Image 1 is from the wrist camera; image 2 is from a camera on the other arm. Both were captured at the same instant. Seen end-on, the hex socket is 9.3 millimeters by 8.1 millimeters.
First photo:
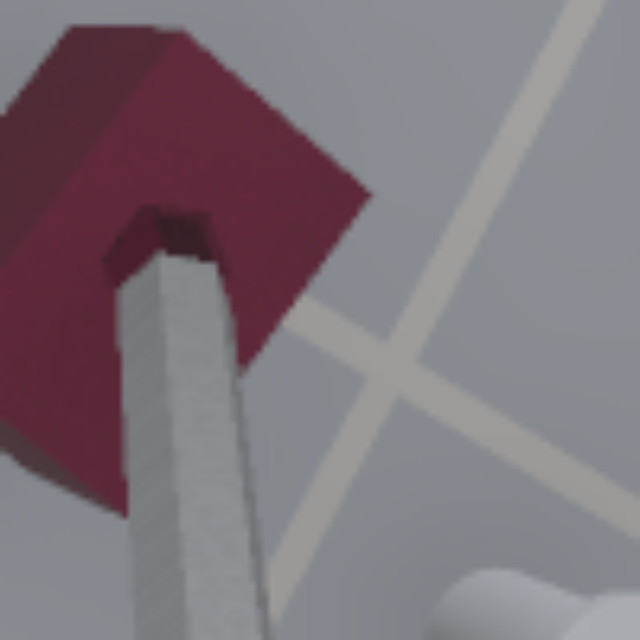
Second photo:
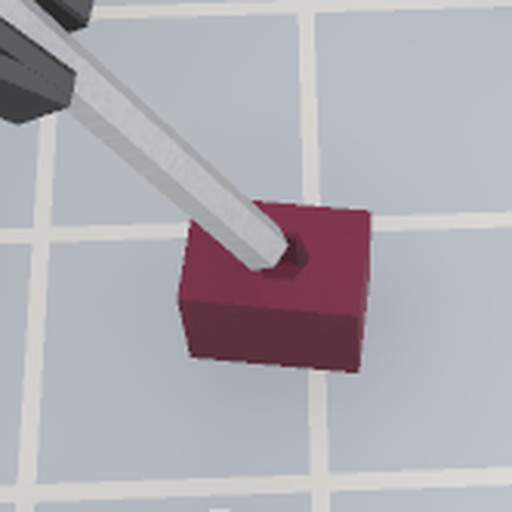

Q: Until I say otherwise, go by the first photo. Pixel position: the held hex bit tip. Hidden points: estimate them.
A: (174, 299)
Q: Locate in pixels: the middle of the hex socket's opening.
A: (166, 271)
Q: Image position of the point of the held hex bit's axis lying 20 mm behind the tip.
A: (186, 437)
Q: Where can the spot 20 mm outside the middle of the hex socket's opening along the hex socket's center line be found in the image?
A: (274, 297)
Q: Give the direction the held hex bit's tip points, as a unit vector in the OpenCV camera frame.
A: [-0.02, -0.42, 0.91]
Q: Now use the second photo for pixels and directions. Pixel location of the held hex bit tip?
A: (267, 250)
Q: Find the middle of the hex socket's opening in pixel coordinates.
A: (279, 256)
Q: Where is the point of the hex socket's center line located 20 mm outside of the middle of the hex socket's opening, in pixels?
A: (274, 198)
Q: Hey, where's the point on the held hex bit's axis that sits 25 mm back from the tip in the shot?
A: (186, 178)
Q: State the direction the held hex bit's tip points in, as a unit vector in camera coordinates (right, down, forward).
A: [0.48, 0.44, 0.76]
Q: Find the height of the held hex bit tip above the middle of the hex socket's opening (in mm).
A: 3.0 mm
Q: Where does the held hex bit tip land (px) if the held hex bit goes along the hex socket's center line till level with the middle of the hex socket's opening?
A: (268, 258)
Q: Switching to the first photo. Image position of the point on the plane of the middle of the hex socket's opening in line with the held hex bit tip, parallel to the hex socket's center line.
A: (159, 295)
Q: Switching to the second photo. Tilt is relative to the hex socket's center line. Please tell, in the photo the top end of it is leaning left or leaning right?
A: left
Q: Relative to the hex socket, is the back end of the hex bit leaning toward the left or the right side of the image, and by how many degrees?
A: Toward the left side, 27.9 degrees
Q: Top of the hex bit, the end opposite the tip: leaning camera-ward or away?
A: Away
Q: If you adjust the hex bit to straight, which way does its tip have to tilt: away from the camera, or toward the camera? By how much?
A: Away from the camera, 7.1 degrees
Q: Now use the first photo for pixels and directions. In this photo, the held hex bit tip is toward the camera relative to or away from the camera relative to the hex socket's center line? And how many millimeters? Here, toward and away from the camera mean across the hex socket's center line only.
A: Toward, 0.1 mm
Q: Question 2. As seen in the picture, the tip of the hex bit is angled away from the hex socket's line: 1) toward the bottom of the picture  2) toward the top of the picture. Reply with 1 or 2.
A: 2
